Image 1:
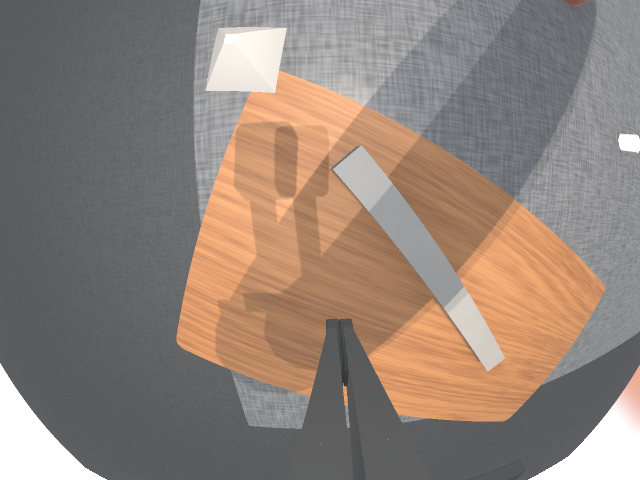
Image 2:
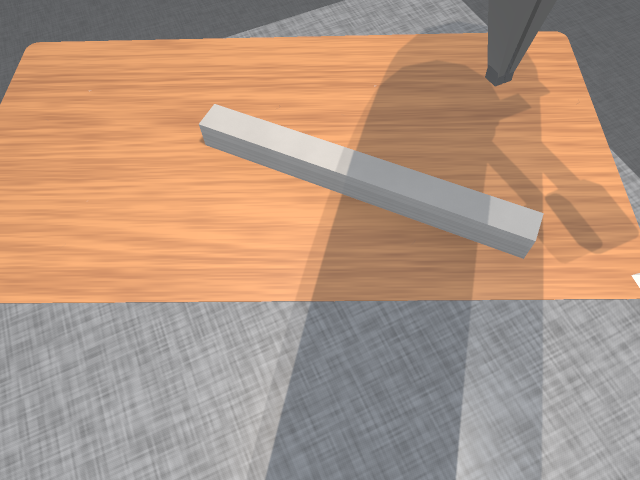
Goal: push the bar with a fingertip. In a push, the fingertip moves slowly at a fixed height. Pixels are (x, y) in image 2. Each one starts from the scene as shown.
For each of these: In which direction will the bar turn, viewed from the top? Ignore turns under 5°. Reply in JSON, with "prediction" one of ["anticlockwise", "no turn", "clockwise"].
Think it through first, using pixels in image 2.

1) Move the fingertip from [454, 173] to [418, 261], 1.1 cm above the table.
Center of mass: [358, 175]
Looking along the push, its line passes 6.9 cm left of the center of mass.
Pushing on the left turns it clockwise.
Answer: {"prediction": "clockwise"}

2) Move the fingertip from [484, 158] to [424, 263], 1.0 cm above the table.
Center of mass: [358, 175]
Looking along the push, its line passes 7.9 cm left of the center of mass.
Pushing on the left turns it clockwise.
Answer: {"prediction": "clockwise"}
